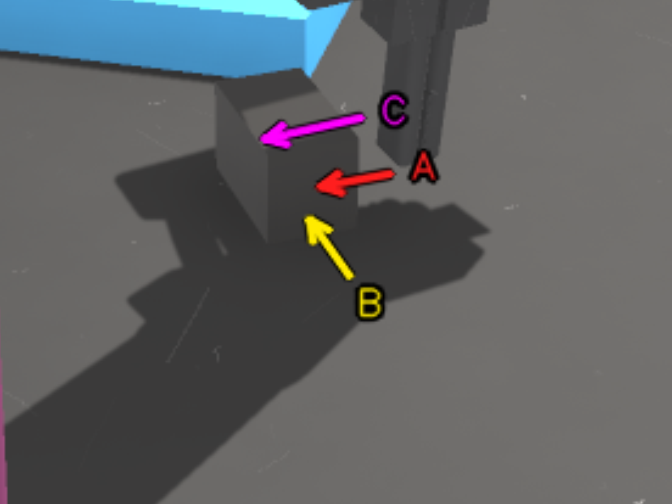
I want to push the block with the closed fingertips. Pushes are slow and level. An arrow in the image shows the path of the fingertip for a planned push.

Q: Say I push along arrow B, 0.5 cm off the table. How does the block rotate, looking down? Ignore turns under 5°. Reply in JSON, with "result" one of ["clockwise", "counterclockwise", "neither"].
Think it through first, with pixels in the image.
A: The push goes from [349, 276] to [309, 219].
In the image, it goes mostly up.
The center of mass is at [284, 153]. Projected to the push's height, it's at [284, 185].
The push's line passes through the center of mass.
Pushing up, through the center of mass, slides it with almost no turn.
Answer: {"result": "neither"}
